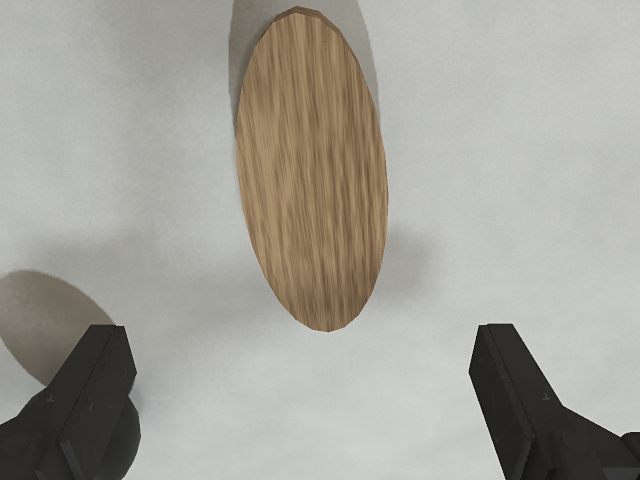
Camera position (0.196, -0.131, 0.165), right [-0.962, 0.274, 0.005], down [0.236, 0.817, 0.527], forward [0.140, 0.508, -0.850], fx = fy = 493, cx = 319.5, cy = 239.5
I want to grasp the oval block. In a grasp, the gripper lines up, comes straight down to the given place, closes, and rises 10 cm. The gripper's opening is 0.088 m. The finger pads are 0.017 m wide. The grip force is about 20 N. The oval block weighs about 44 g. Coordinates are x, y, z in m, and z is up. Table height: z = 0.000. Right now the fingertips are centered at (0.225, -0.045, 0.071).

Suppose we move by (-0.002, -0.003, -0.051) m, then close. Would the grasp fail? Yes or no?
Yes

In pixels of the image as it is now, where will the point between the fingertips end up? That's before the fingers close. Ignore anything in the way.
(309, 234)
